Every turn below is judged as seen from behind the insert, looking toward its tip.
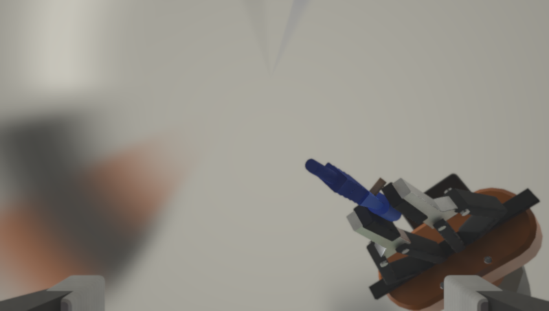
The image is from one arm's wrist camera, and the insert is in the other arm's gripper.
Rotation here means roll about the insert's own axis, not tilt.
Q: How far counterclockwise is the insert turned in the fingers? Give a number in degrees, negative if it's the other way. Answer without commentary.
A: -16

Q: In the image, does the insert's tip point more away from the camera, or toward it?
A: Toward
